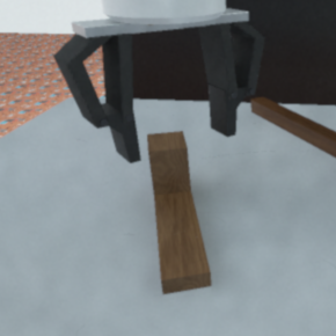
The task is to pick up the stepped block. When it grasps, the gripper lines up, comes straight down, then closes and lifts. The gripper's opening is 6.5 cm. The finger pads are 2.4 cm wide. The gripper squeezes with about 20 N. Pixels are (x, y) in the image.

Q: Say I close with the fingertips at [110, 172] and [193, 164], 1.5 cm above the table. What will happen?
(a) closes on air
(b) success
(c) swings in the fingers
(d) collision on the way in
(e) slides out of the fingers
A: b
